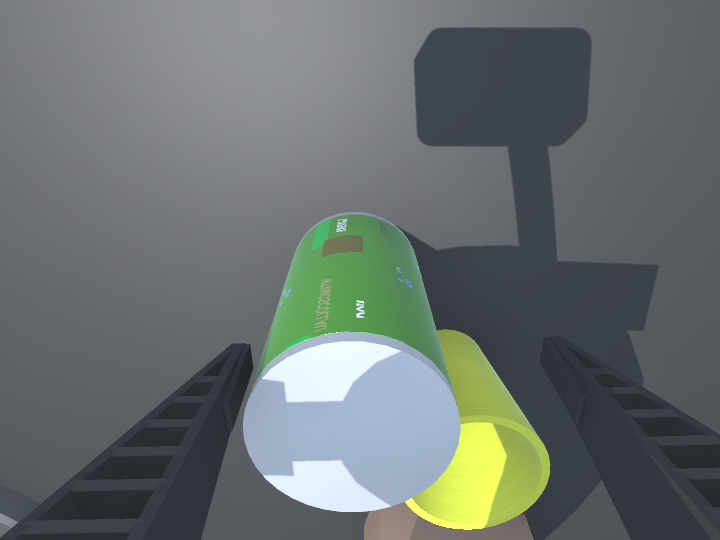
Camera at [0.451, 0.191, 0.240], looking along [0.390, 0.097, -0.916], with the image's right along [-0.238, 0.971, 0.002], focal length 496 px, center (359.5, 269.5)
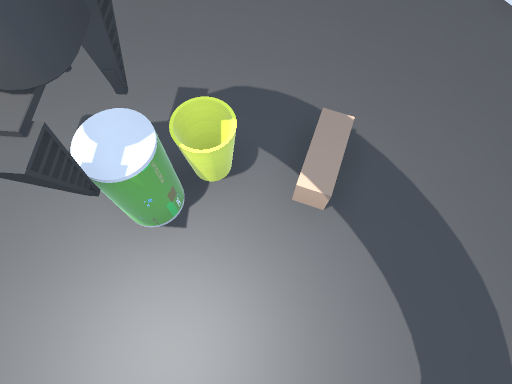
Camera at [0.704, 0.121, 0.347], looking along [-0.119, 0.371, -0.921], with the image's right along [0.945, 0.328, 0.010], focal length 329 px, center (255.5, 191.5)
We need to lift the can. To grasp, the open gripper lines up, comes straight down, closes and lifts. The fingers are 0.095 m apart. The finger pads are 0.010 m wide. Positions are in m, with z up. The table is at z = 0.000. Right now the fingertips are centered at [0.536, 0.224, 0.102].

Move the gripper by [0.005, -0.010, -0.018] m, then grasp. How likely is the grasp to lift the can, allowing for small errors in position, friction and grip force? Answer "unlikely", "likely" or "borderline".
likely

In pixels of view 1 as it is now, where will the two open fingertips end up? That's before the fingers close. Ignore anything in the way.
[233, 335] and [494, 329]

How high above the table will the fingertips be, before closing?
0.084 m

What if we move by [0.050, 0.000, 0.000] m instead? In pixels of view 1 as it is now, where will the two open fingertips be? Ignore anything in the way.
[231, 466] and [489, 461]

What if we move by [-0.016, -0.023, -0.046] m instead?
[222, 246] and [462, 240]
